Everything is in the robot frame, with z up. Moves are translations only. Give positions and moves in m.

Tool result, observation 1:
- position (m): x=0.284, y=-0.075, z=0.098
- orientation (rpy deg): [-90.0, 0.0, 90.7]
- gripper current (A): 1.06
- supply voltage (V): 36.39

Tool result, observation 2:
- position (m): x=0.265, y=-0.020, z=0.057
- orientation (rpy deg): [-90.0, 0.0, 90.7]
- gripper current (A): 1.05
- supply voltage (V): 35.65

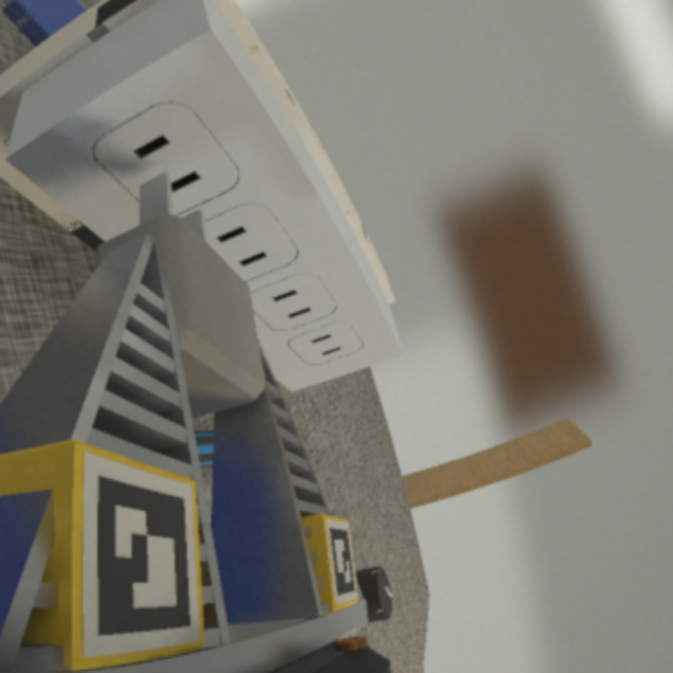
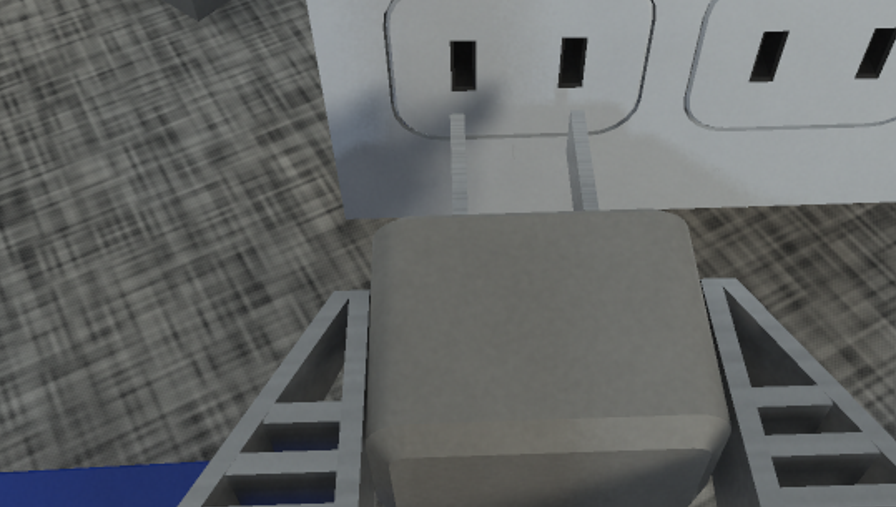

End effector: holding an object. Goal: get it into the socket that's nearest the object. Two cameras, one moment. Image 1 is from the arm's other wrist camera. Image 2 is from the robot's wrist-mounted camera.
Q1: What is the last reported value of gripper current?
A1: 1.05 A

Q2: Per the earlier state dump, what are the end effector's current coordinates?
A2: x=0.265, y=-0.020, z=0.057

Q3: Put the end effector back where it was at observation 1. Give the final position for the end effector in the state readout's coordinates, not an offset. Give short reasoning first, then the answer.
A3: Now at x=0.265, y=-0.020, z=0.057
Move by x=0.019, y=-0.055, z=0.041
x: 0.265 + 0.019 = 0.284
y: -0.020 - 0.055 = -0.075
z: 0.057 + 0.041 = 0.098
Answer: x=0.284, y=-0.075, z=0.098
